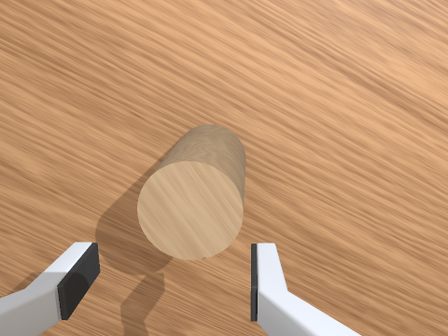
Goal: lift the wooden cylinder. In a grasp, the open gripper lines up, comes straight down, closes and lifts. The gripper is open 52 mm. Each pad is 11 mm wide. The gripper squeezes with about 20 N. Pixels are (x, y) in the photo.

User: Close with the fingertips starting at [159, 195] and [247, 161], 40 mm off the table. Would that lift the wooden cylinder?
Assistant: Yes
